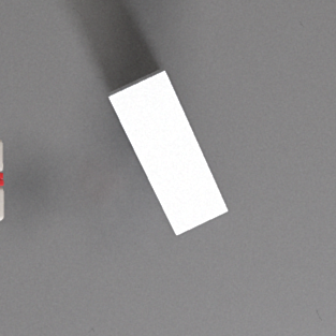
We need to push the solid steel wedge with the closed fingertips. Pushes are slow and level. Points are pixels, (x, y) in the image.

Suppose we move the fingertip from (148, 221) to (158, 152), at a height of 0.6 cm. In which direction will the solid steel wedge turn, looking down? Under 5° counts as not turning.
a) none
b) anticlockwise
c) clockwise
b
